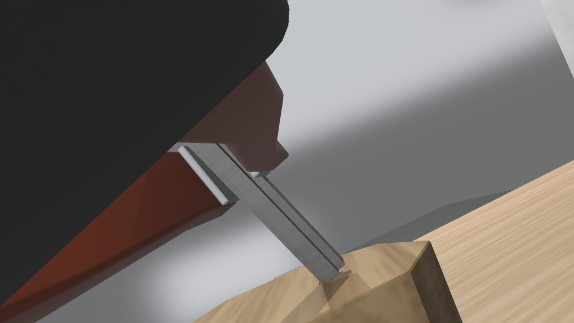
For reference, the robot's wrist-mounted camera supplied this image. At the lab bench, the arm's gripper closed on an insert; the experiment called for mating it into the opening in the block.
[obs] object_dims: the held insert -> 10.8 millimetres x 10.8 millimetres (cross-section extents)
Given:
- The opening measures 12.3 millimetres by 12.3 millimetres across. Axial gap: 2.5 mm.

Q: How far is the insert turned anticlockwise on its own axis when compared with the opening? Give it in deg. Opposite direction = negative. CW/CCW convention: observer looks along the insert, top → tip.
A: -4
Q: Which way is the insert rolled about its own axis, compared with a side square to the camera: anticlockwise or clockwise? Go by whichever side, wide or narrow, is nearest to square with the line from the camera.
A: Clockwise
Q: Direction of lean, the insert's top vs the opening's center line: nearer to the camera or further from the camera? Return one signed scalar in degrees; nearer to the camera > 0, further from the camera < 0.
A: 16
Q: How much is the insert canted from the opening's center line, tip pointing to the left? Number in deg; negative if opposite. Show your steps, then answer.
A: Tip at (332, 271)
50 mm back along its center line: (235, 169)
If it were straight, that would be at (283, 140)
The difference has a component of 52.7 px to the left
At about 2.86 px/mm, that's 52.7 / 2.86 = 18.4 mm
Its top leans asin(18.4 / 50) = 22° that way, so its tip points to the right
Answer: -22
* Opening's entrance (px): (335, 277)
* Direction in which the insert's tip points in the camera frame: [0.67, 0.72, 0.18]
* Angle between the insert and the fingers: 73°
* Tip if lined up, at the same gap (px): (332, 270)
